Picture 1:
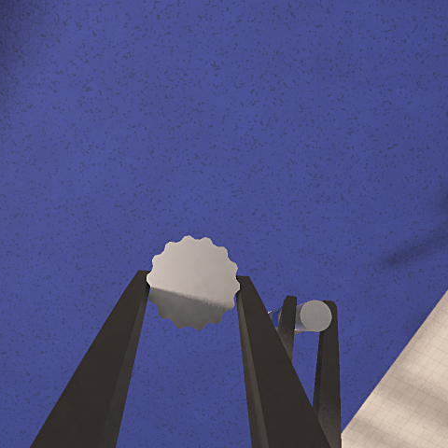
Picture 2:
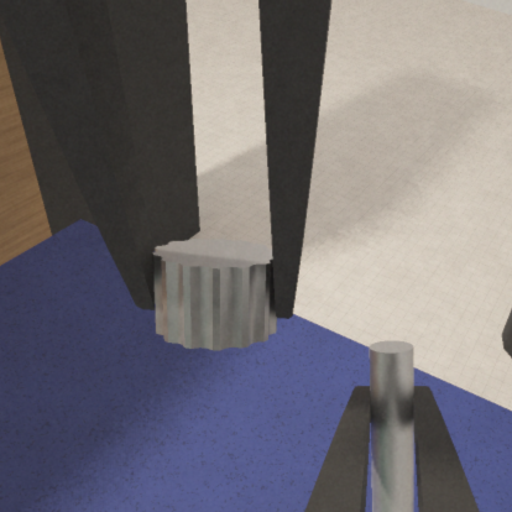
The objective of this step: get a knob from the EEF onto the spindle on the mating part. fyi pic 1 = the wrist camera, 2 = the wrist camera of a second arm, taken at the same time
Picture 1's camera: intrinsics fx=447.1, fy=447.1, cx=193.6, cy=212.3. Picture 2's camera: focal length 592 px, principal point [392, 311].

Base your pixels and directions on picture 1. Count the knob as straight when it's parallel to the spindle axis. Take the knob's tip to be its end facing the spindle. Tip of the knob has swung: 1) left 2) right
1
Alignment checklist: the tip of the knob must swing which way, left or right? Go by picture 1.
right
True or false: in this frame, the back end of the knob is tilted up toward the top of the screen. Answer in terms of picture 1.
False
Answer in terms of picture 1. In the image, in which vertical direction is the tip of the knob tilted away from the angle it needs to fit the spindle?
Up
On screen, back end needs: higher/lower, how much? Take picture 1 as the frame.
Higher, 7°
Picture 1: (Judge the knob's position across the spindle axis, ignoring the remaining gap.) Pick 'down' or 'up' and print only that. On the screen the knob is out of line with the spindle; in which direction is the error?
up
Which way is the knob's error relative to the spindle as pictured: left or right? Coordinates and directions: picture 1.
Left
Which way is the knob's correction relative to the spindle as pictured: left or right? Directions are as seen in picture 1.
Right
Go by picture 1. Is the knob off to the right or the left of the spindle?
It's off to the left.
